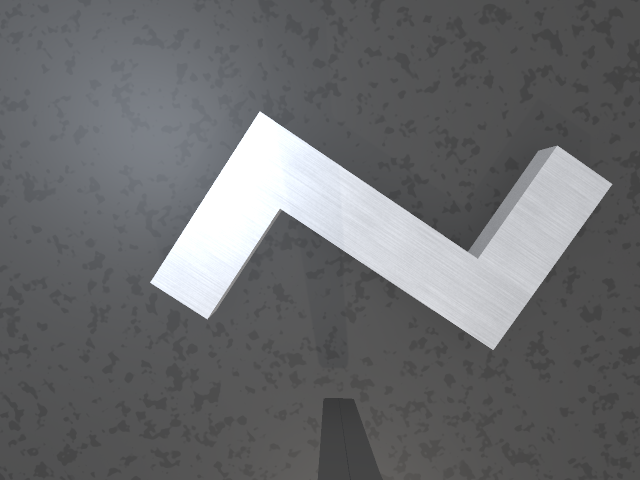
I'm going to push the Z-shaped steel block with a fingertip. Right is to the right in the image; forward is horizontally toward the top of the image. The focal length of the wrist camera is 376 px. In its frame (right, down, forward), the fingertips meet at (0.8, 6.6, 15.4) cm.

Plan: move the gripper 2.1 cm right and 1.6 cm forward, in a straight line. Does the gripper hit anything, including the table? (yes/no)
no
